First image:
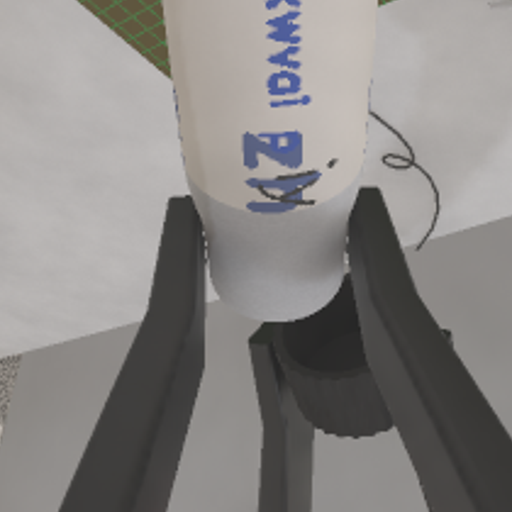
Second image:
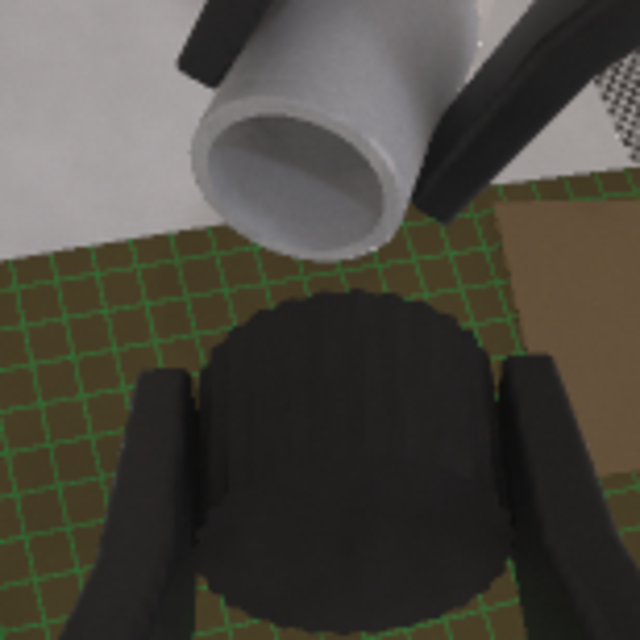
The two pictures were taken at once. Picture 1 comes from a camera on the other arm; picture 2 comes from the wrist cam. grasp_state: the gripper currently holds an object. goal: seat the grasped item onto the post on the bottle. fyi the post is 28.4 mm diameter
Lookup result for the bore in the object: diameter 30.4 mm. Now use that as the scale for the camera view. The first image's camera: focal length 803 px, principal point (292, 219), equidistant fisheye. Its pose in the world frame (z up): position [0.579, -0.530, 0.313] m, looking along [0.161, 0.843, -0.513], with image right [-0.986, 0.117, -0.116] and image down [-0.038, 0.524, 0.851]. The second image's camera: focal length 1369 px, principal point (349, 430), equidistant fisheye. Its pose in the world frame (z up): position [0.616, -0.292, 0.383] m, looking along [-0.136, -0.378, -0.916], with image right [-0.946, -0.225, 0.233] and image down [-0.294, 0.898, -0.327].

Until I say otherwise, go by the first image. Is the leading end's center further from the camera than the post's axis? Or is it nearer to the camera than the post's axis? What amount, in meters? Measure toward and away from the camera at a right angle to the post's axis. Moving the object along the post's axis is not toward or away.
Further, 0.003 m
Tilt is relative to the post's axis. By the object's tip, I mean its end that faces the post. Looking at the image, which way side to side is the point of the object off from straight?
Left
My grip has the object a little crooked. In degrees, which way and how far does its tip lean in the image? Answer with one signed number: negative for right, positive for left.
15°
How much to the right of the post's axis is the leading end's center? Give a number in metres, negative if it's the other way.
0.015
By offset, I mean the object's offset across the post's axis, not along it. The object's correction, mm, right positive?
-15 mm
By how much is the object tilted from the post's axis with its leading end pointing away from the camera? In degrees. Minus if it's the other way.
10
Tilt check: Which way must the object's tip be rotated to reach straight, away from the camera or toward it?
The tip must be rotated 10° toward the camera.
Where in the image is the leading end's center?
(343, 322)
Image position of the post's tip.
(276, 268)
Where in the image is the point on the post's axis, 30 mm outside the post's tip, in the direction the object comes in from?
(278, 344)
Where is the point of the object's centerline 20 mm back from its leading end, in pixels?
(360, 376)
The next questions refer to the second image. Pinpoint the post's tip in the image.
(294, 185)
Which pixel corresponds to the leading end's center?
(346, 393)
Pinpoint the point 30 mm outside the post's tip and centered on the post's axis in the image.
(217, 369)
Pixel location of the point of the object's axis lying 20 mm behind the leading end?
(354, 535)
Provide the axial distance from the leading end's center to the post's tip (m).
0.024 m
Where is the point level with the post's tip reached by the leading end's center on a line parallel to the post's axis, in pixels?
(395, 249)
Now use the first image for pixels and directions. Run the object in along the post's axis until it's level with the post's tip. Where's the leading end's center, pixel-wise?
(349, 260)
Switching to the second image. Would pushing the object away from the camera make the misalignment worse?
Yes
